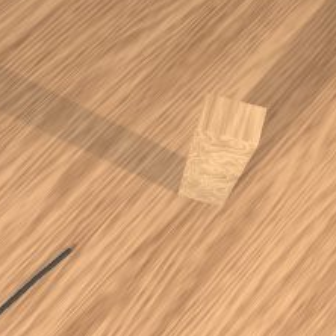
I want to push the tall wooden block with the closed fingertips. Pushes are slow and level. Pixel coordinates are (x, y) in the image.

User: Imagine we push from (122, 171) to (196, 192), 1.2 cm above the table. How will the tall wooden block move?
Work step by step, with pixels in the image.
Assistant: In the image, it goes mostly right.
The center of mass is at (215, 158). Projected to the push's height, it's at (205, 181).
The push's line passes below the center of mass.
Pushing right, below the center of mass, turns it counterclockwise.
Answer: It slides, and turns counterclockwise by about 25° (seen from above).
